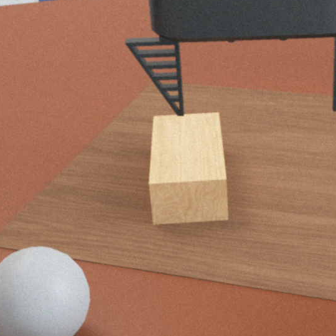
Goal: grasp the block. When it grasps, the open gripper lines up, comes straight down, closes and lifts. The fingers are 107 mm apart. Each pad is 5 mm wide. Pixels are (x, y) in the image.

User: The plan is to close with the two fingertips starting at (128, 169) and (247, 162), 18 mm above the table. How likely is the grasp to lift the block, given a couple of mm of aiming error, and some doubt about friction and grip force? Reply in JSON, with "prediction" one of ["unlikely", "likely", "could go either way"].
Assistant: {"prediction": "likely"}
